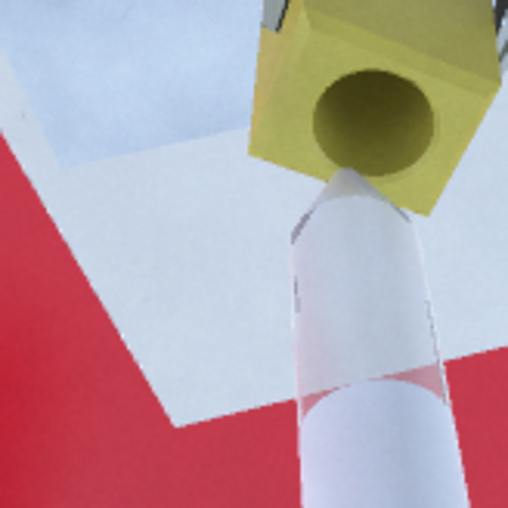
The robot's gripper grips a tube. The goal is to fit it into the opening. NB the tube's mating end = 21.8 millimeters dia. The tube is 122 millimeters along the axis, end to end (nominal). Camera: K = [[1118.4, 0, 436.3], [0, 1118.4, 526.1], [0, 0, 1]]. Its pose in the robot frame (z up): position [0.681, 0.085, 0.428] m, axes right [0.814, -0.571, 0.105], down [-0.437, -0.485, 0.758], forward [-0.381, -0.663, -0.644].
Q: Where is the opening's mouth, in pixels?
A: (373, 128)
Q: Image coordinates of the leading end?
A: (346, 182)
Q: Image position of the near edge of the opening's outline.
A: (374, 73)
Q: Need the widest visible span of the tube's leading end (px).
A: 31 px
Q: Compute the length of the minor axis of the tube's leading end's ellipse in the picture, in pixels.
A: 27 px
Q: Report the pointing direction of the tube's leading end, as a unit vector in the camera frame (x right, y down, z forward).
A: [-0.12, -0.78, 0.62]
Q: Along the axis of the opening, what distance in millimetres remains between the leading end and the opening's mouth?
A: 18.1 mm
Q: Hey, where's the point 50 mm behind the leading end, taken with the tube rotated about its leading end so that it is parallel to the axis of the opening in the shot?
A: (342, 398)
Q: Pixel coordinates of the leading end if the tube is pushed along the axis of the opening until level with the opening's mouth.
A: (347, 119)
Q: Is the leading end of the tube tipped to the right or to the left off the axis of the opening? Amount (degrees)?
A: left, 5°
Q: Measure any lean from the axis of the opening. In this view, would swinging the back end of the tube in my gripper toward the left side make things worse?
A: No
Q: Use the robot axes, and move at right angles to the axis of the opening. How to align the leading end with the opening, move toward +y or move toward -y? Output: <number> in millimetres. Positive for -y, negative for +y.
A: 4.5
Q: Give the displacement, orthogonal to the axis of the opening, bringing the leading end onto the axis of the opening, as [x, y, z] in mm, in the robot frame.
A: [2.6, -4.5, 0.1]
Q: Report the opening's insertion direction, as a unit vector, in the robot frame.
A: [0.11, 0.03, -0.99]
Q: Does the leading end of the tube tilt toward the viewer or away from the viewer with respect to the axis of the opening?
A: away
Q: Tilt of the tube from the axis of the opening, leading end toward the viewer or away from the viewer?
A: away
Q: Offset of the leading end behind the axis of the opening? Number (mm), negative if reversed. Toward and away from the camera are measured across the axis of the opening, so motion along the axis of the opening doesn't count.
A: -1.9
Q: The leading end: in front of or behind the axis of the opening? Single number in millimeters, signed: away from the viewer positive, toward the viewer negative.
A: -1.9
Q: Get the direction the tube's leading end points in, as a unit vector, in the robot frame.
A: [0.01, 0.04, -1.00]
